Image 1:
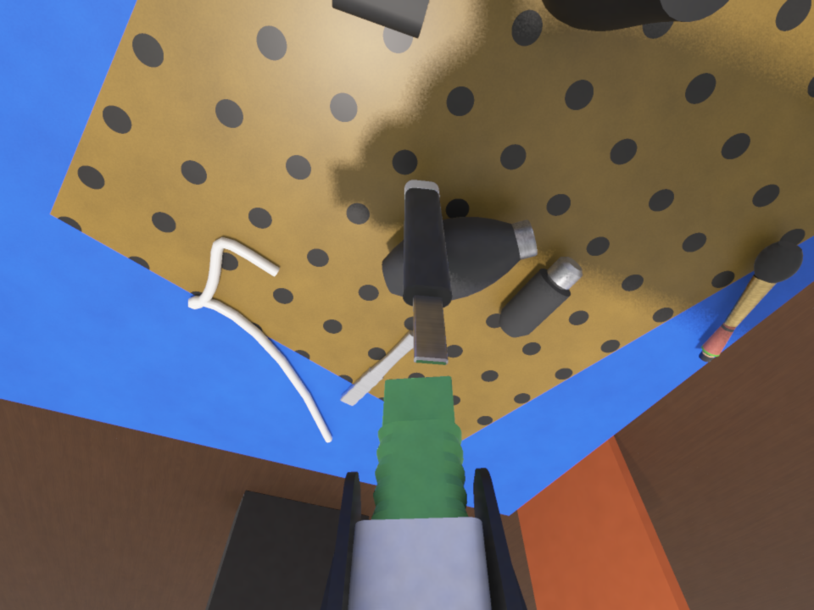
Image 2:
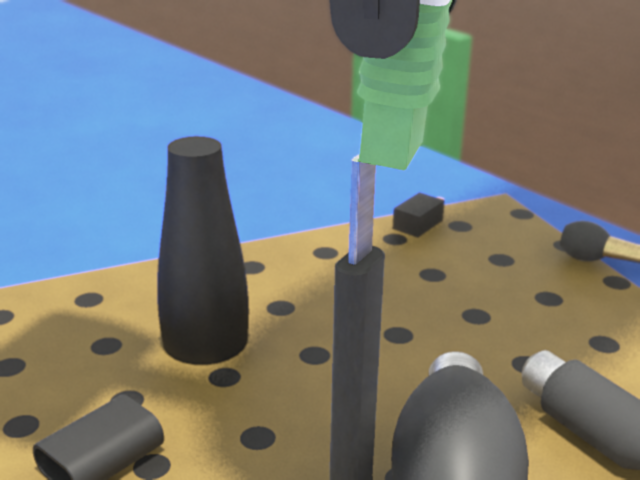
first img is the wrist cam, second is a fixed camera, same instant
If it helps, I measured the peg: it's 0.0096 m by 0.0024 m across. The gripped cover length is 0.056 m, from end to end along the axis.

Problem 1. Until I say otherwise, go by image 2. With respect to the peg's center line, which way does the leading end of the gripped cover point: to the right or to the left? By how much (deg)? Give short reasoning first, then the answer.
Leading end at (391,151)
20 mm back along its center line: (401,69)
If it were straight, that would be at (396,68)
The difference has a component of 5.2 px to the right
At about 4.51 px/mm, that's 5.2 / 4.51 = 1.2 mm
Its back end leans asin(1.2 / 20) = 3° that way, so its leading end points to the left
=> Left, 3°
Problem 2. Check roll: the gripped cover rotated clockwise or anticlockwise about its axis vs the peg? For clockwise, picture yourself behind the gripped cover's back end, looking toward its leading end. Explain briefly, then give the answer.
Across its leading end, its midline runs from (368,146) to (414,156)
Matched to the peg, that would run from (370,145) to (413,158)
So it's rolled about 13° anticlockwise
=> Anticlockwise
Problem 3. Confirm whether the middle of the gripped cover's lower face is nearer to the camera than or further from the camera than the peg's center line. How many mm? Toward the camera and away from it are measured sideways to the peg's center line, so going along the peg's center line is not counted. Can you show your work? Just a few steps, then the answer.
Image 2: leading end at (391,151), peg at (364,152)
Image 1: leading end at (419,389), peg at (431,362)
Let g be the gap along the axis, d the offset away from image 2's camera, and s the offset to the right in image 2
s ≈ 6.4 mm
In image 2 it looks 0.5 mm out along the axis: 0.92 g + 0.38 d - 0.01 s = 0.5
In image 1 it looks -3.7 mm across the axis (right is positive): 0.96 d + 0.28 s = -3.7
Solving: g = 3.0 mm, d = -5.7 mm
=> Nearer, 5.7 mm
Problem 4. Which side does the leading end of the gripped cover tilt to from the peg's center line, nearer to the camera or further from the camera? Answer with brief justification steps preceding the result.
Leading end at (391,151)
20 mm back along its center line: (401,69)
If it were straight, that would be at (396,68)
The difference has a component of 0.9 px nearer to the camera
At about 1.36 px/mm, that's 0.9 / 1.36 = 0.7 mm
Its back end leans asin(0.7 / 20) = 2° that way, so its leading end points further from the camera
=> Further
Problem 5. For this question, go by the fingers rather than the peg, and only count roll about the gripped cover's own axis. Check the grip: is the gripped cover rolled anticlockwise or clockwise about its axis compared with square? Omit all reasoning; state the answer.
Anticlockwise
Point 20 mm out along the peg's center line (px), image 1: (434,423)
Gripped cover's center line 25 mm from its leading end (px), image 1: (420,474)
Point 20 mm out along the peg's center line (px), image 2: (367,72)
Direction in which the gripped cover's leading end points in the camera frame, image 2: [-0.07, 0.86, 0.50]
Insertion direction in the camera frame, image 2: [-0.01, 0.88, 0.47]
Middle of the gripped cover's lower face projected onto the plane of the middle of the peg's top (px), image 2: (390,162)
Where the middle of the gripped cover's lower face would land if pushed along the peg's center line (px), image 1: (419,381)
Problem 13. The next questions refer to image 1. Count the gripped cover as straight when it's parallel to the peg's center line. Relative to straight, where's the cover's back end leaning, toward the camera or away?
It's leaning away from the camera.
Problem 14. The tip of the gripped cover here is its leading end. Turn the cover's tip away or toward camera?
away
